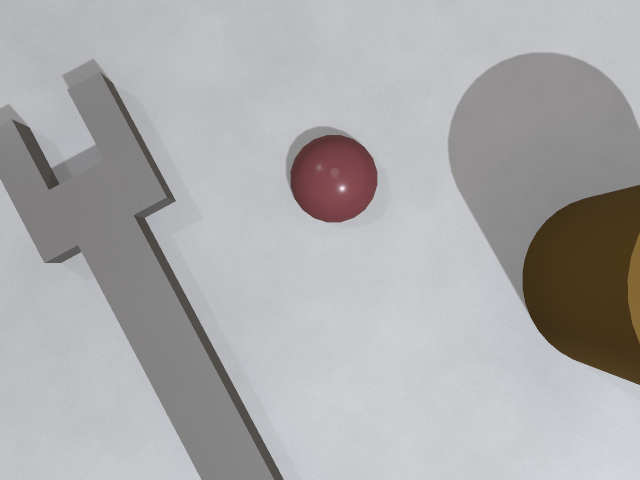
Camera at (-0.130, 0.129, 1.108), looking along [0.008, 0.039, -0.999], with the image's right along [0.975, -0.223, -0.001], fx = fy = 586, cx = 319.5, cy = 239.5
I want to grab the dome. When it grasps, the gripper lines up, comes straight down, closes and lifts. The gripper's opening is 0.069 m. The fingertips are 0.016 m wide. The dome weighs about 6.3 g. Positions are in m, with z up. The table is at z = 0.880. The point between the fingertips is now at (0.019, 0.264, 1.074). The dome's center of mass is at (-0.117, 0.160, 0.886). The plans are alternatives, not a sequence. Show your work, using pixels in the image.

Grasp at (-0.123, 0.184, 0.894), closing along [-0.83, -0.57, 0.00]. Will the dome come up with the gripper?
Open fingertips: (241, 183) and (368, 48)
Their height above the table: 0.014 m
Way in: clear.
Between the pads: nothing. They close 0.004 m to the side of it.
Answer: No.

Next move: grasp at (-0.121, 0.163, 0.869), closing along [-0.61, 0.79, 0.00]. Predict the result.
Open fingertips: (257, 125) and (386, 231)
Their height above the table: -0.011 m
Way in: a finger hits the table at (241, 133).
Answer: A finger hits the table on the way in.
